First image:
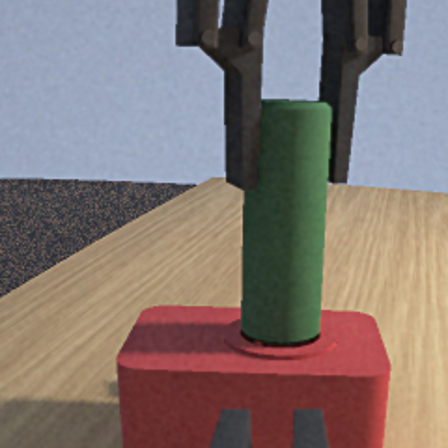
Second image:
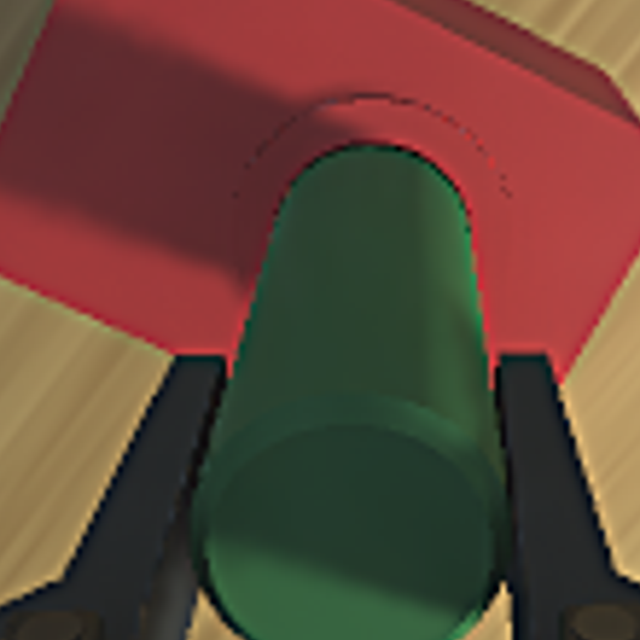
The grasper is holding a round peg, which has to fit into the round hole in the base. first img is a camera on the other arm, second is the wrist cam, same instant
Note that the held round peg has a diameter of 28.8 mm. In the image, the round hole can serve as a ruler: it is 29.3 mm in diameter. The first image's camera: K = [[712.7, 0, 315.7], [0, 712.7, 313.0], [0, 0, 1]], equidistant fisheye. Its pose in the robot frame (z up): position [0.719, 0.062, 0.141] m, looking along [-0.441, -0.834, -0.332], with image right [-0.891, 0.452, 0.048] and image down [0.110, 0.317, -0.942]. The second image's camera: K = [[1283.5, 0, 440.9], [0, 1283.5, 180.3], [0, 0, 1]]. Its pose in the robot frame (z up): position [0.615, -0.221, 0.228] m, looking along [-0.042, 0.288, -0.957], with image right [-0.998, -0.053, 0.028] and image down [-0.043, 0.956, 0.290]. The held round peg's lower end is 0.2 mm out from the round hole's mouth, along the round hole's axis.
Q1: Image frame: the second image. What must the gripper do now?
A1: It's lined up and straight, so slide it straight in.
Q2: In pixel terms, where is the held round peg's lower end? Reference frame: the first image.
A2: (280, 332)
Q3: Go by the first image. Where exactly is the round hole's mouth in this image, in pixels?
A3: (280, 333)
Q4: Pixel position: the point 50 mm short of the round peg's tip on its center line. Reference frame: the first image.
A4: (285, 196)
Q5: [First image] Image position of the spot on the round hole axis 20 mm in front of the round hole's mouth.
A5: (282, 280)
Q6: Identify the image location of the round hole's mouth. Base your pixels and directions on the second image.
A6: (372, 236)
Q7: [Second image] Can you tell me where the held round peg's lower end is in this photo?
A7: (372, 236)
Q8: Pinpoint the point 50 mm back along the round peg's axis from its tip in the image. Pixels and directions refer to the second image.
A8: (362, 384)
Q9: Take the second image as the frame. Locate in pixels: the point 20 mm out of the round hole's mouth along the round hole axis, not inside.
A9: (369, 285)
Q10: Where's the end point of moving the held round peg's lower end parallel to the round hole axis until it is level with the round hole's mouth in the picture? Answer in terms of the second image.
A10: (372, 235)
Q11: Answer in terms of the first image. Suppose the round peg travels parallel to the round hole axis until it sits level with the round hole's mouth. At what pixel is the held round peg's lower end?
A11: (280, 333)
